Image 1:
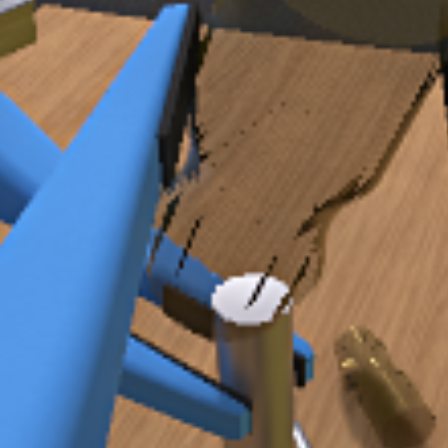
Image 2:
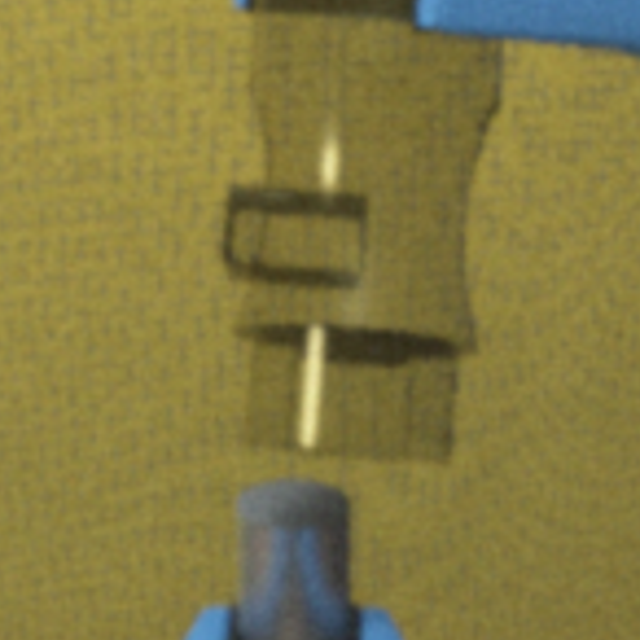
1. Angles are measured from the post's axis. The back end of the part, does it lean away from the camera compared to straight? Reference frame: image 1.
No
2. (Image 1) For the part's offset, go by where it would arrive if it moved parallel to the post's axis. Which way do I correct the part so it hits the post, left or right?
right
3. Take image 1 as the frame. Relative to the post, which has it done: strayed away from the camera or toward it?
toward
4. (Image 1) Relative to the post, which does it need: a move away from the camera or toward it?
away
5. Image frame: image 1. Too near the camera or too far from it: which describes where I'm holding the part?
Too near the camera.
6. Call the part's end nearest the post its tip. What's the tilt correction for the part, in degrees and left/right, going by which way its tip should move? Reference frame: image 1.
15° right
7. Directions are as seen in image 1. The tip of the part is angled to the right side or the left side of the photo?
It is angled to the left side.
